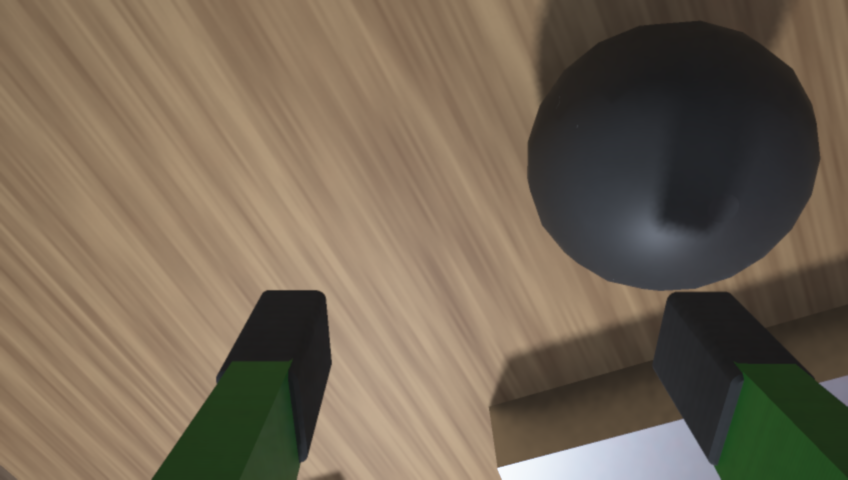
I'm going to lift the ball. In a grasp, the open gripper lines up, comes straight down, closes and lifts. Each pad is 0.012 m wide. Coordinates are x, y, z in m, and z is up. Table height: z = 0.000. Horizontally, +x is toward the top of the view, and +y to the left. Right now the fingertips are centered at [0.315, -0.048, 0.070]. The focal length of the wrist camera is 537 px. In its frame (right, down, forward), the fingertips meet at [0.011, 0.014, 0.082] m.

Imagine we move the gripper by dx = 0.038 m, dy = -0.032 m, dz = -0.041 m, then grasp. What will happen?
A finger hits the ball on the way in.

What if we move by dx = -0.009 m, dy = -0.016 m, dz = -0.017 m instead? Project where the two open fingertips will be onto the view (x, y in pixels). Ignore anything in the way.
[431, 318] and [698, 319]

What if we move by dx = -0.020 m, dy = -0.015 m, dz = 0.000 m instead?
[429, 428] and [728, 429]

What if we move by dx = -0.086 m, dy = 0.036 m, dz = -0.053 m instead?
[261, 462] and [422, 463]

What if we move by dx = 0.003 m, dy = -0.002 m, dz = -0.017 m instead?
[353, 260] and [632, 261]

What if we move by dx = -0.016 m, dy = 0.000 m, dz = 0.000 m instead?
[336, 408] and [640, 409]
